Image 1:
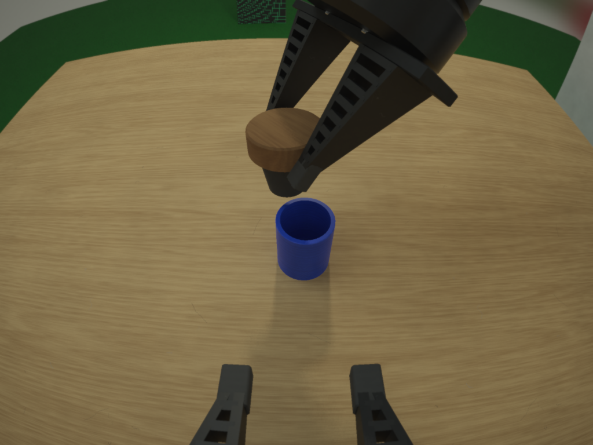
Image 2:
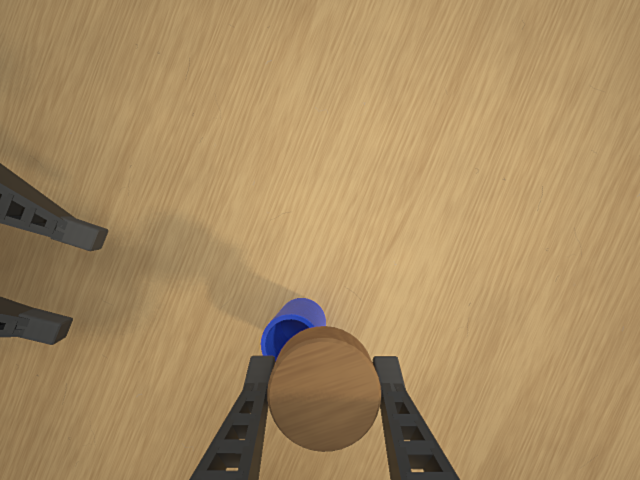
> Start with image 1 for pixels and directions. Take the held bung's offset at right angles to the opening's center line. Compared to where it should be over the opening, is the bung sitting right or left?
left
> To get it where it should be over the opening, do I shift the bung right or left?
right
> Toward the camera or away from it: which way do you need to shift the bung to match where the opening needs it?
Toward
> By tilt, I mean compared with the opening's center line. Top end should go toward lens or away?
toward
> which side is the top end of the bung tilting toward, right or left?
left
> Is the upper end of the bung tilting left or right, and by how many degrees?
Left, 1.5 degrees
